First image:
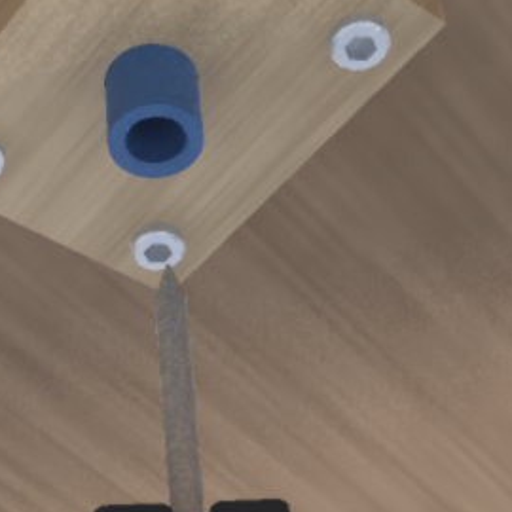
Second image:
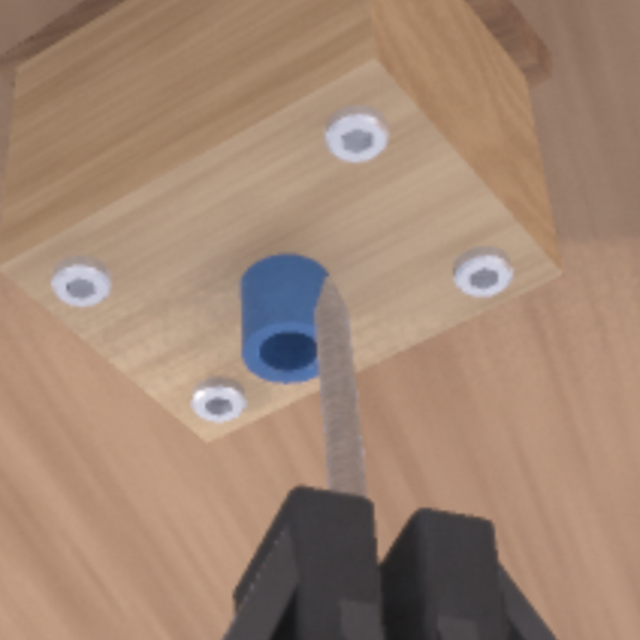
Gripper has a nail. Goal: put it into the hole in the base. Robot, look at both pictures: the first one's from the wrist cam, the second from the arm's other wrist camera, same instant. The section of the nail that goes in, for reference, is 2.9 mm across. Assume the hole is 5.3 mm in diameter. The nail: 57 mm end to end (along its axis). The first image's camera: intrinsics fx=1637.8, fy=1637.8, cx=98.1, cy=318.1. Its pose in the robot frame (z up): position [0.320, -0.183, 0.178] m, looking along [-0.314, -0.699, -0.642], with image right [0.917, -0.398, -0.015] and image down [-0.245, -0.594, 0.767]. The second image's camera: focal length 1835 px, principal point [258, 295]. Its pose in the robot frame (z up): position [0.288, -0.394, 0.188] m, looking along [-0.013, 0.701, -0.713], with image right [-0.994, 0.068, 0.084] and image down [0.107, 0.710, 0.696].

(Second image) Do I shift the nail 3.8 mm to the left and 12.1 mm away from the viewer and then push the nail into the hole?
Not yet. Swing the nail's tail end 2° away from the viewer, pivoting on its tip. Then make that move, and push it straight in.
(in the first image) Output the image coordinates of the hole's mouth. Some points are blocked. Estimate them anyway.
[155, 142]
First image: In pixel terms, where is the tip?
[167, 264]
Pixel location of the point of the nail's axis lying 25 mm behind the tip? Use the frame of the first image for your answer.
[185, 490]
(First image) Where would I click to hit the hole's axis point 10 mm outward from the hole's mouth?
[161, 221]
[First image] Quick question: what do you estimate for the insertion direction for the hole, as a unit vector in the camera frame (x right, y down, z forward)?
[-0.03, -0.73, 0.69]
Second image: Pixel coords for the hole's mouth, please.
[288, 353]
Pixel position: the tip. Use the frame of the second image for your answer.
[328, 277]
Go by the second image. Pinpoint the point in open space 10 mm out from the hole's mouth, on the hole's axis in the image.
[293, 440]
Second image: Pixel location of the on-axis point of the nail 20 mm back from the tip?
[344, 459]
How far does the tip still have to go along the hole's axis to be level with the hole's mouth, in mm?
2.5 mm
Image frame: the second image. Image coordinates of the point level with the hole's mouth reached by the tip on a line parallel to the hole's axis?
[326, 256]
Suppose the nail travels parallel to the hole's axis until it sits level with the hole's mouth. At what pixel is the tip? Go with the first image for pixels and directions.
[166, 246]
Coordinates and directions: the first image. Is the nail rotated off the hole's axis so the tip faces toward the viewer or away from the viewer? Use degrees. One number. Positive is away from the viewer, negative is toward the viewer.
-2
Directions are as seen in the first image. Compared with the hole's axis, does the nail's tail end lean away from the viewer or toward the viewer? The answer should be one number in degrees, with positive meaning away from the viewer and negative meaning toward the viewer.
2
